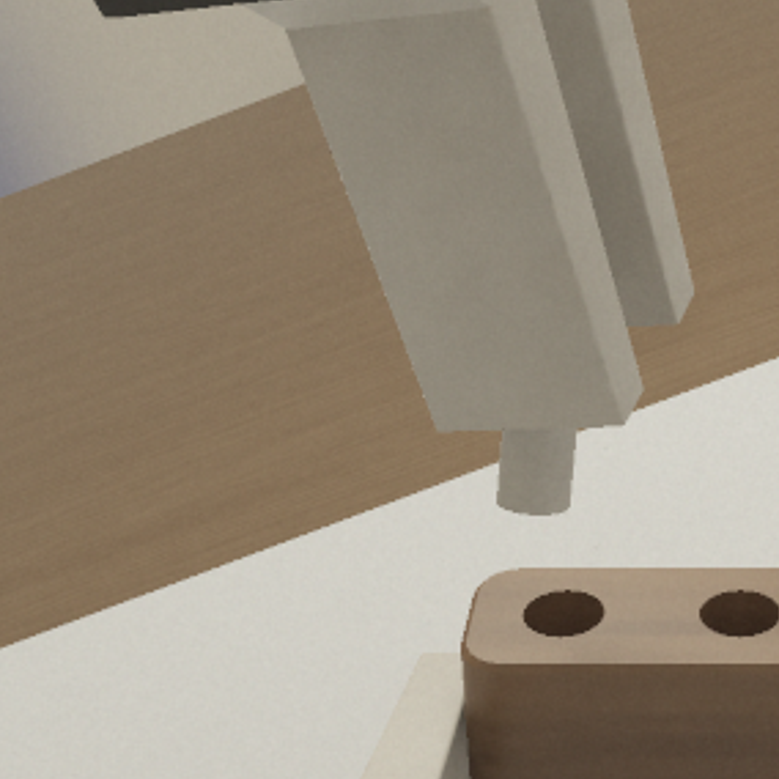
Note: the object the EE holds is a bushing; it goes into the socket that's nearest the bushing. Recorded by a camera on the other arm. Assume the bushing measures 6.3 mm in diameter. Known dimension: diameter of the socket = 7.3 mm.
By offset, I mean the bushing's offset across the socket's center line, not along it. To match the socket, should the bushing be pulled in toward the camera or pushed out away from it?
Pushed out
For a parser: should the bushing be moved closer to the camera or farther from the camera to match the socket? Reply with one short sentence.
It should be moved farther from the camera.
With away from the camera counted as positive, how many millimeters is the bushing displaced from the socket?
-2.7 mm
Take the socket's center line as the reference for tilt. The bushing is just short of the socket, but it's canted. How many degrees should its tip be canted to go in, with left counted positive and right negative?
-8°
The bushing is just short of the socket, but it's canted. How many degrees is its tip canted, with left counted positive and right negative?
+8°
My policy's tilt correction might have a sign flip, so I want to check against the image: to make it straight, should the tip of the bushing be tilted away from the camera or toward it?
The tip should be tilted away from the camera.
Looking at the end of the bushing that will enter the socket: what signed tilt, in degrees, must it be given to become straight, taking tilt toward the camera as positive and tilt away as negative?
-12°
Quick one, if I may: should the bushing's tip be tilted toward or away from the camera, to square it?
Away
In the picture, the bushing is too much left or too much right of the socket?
Too much left
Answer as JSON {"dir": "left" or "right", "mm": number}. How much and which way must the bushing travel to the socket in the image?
{"dir": "right", "mm": 2.2}
